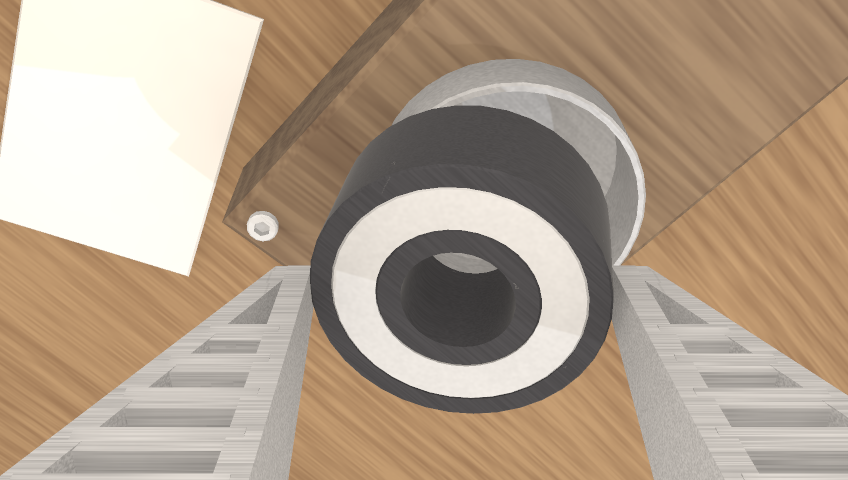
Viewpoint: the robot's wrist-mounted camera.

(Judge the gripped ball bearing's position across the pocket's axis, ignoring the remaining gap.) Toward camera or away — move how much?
4 mm away from the camera.
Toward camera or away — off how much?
4 mm toward the camera.
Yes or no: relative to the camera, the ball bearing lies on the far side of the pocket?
No
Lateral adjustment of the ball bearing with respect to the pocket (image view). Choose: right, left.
Right
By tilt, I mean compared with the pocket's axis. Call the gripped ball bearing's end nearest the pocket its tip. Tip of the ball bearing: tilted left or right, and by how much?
Right by 9°
